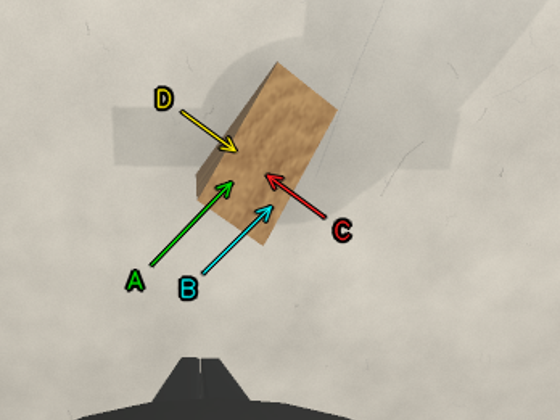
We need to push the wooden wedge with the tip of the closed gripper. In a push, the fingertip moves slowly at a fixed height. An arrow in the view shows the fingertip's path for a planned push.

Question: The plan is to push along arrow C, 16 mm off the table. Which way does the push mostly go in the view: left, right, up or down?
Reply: left

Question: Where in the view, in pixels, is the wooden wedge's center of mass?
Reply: (255, 165)

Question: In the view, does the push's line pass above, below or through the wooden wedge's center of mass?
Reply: Through it

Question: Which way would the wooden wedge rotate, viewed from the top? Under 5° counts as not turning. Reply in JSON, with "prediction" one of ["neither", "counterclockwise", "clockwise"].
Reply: {"prediction": "neither"}
